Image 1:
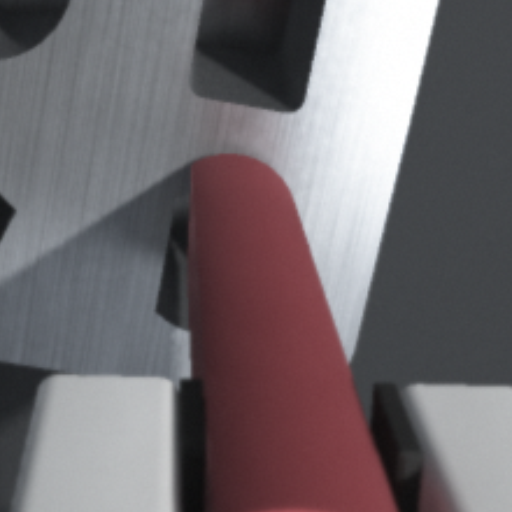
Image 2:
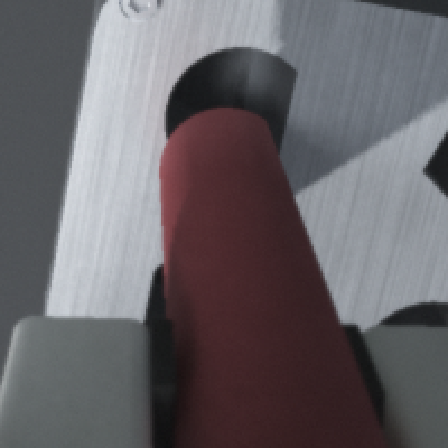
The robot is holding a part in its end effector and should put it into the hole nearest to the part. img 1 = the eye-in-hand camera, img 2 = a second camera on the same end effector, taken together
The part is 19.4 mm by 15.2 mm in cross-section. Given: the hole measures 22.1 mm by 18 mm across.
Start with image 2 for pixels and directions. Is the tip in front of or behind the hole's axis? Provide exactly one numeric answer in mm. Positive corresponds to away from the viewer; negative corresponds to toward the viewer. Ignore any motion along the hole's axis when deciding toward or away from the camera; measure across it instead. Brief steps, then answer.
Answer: Image 2: tip at (225, 171), hole at (239, 120)
Image 1: tip at (228, 220), hole at (212, 264)
Let g be the gap along the axis, d the offset away from image 2's camera, and s the offset to the right in image 2
s ≈ -4.2 mm
In image 2 it looks 6.3 mm out along the axis: 0.28 g + 0.96 d + 0.04 s = 6.3
In image 1 it looks -6.1 mm out along the axis: 0.32 g - 0.91 d + 0.24 s = -6.1
Solving: g = 1.8 mm, d = 6.2 mm
Answer: 6.2
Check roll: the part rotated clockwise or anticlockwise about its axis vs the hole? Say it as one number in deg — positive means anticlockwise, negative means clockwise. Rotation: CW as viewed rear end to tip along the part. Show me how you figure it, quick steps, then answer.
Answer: Across its tip, its midline runs from (173, 169) to (276, 173)
Matched to the hole, that would run from (174, 162) to (275, 180)
So it's rolled about 8° anticlockwise
Answer: 8
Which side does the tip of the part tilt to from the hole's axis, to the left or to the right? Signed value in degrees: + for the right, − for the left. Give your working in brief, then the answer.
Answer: Tip at (225, 171)
50 mm back along its center line: (254, 308)
If it were straight, that would be at (263, 310)
The difference has a component of 7.3 px to the left
At about 9.22 px/mm, that's 7.3 / 9.22 = 0.8 mm
Its rear end leans asin(0.8 / 50) = 1° that way, so its tip points to the right
Answer: 1
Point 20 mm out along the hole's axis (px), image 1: (214, 314)
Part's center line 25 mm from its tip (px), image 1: (237, 280)
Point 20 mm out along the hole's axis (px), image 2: (253, 160)
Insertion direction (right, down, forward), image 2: [-0.07, -0.30, 0.95]
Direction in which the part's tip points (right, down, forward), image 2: [-0.05, -0.29, 0.95]
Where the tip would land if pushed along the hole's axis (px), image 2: (224, 167)
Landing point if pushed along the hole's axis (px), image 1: (228, 216)
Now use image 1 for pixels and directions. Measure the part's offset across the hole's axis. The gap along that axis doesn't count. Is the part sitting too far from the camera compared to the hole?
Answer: No
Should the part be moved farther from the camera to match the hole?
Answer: Yes
